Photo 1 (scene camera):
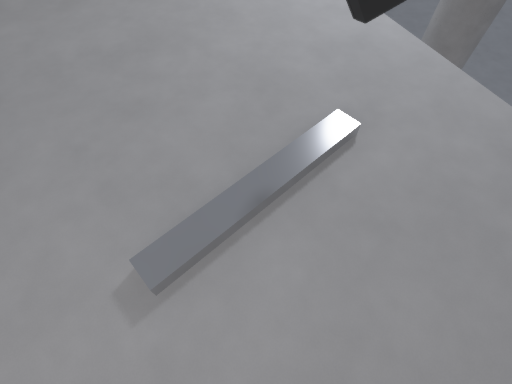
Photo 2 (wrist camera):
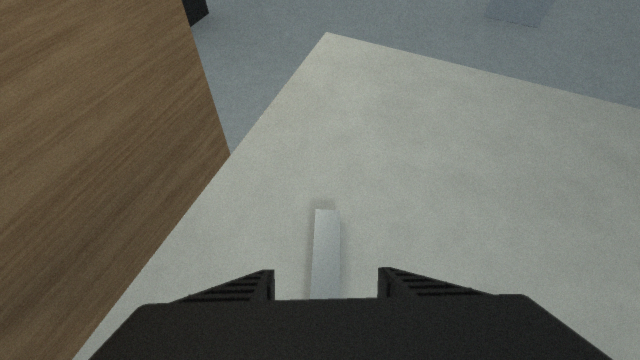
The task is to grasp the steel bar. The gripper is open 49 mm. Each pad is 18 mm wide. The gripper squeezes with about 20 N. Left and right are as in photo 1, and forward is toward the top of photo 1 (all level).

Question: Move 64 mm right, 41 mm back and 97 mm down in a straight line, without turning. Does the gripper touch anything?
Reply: No
